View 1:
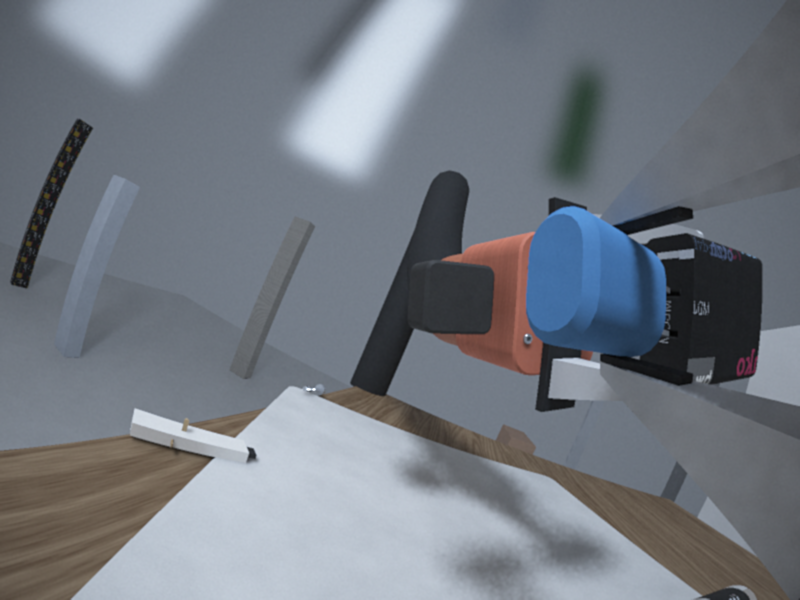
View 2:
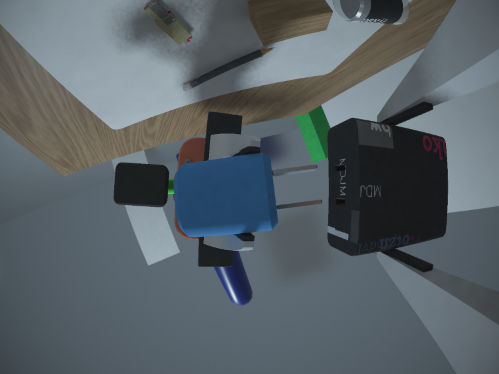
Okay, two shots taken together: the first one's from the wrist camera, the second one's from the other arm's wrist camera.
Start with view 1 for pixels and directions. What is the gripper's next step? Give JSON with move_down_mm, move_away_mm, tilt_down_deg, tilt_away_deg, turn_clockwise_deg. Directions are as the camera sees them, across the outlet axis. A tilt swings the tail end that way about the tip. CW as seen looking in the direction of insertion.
{"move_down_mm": 0.0, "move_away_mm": 2.3, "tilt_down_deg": 7, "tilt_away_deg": 15, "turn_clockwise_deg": 6}
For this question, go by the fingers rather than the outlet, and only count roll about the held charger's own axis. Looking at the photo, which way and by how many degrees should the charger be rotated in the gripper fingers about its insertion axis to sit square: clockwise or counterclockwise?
clockwise, 4°
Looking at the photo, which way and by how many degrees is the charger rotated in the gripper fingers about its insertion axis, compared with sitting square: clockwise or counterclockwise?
counterclockwise, 4°
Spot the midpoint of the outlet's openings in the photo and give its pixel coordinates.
[671, 313]
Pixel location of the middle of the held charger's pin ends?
[661, 312]
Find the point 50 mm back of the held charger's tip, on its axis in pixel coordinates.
[562, 274]
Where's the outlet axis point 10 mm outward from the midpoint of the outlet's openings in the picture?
[652, 311]
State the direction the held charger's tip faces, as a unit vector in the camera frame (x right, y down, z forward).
[0.90, 0.18, 0.40]
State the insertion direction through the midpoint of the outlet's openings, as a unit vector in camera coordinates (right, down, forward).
[0.99, 0.06, 0.16]
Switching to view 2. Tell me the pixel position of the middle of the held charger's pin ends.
[318, 184]
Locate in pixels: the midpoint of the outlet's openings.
[339, 184]
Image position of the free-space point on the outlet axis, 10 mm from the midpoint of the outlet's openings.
[316, 184]
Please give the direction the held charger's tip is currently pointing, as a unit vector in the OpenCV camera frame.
[0.99, -0.12, -0.11]
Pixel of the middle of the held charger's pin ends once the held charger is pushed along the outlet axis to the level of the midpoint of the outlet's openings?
[336, 184]
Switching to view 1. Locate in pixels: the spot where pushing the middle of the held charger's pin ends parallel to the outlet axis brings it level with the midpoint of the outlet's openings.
[676, 313]
